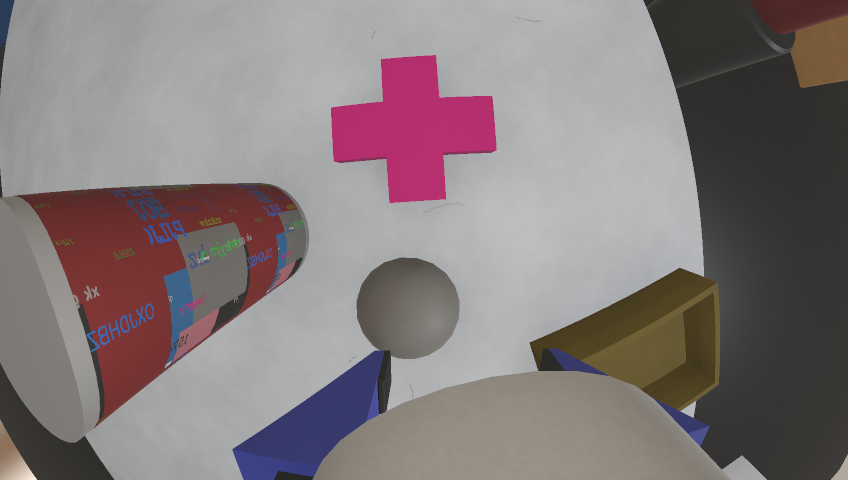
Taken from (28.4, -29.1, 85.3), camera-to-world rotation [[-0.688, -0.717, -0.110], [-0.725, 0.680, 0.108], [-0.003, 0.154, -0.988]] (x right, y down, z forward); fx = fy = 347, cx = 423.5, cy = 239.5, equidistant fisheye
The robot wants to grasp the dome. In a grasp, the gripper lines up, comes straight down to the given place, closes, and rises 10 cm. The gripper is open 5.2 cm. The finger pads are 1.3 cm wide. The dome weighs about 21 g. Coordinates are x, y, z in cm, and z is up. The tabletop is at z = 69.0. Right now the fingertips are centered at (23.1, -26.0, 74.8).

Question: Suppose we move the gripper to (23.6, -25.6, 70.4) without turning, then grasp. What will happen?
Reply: A finger hits the dome on the way in.
